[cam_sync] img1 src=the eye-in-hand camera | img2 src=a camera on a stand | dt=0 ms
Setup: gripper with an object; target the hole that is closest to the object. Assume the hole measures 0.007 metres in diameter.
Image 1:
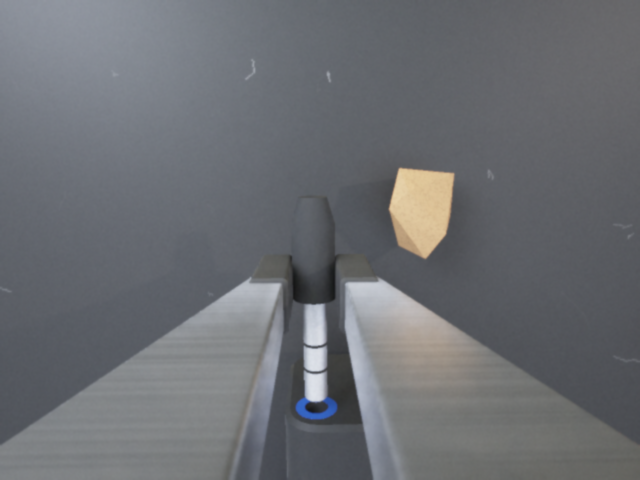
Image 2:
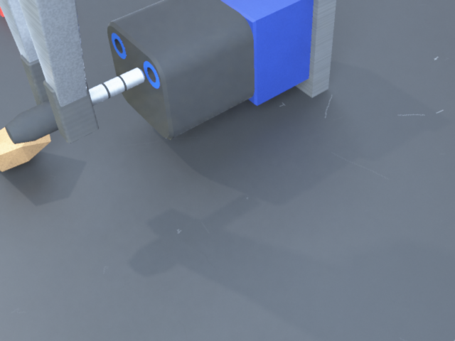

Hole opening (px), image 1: [316, 406]
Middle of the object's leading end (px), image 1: [316, 397]
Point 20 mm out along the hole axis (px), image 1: [315, 342]
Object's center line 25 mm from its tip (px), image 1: [314, 314]
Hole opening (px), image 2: [151, 74]
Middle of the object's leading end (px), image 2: [141, 74]
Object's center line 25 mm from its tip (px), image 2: [87, 99]
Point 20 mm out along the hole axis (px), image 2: [109, 94]
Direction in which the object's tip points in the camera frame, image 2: [0.80, -0.46, 0.40]
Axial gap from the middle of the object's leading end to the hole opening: 4.3 mm
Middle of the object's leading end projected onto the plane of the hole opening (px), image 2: [150, 70]
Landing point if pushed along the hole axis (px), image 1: [316, 411]

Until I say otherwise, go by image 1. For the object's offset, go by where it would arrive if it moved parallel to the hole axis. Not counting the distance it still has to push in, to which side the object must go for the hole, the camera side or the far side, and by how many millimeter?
To the far side, 2.5 mm.

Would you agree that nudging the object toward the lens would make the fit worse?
Yes

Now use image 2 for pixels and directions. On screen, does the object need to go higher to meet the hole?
No

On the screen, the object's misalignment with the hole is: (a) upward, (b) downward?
(a) upward
